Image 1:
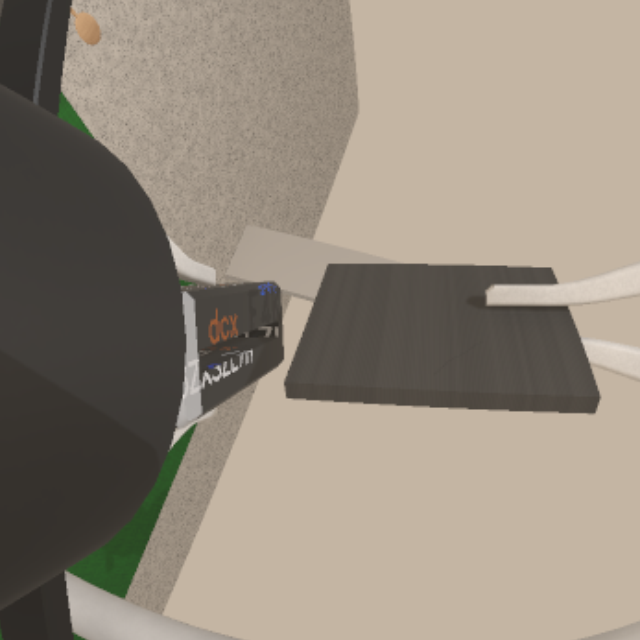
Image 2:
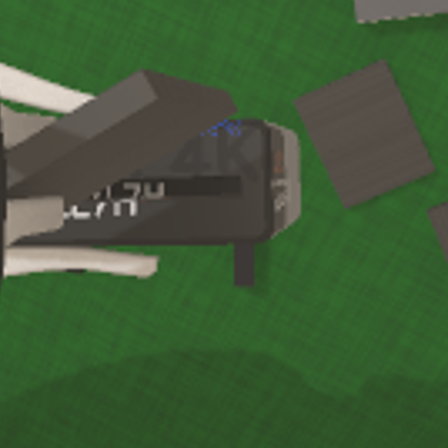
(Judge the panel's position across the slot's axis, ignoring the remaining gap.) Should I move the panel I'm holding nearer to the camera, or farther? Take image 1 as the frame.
I should move it nearer.
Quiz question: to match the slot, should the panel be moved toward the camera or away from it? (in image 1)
Toward it
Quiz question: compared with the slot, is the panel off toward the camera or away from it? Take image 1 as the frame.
Away from it
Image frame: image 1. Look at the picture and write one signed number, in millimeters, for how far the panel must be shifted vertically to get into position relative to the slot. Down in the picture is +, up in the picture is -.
+5.6 mm
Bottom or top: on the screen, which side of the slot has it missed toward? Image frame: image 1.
top
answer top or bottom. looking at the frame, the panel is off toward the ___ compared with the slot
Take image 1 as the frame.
top
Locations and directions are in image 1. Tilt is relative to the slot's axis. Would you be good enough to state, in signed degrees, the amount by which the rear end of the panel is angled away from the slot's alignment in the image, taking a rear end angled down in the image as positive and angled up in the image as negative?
+2°
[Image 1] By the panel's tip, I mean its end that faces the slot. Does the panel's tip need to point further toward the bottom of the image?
Yes
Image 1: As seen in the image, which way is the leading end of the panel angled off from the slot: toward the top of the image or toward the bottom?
top
